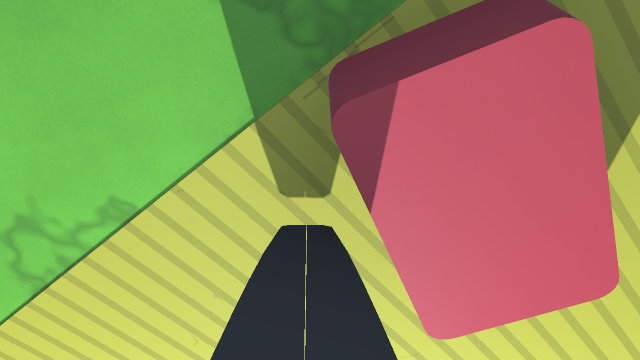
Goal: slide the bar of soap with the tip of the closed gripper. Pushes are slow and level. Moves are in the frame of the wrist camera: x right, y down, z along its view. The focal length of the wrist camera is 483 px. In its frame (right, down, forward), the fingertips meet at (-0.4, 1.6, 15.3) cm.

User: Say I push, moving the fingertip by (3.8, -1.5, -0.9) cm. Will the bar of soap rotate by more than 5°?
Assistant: No.
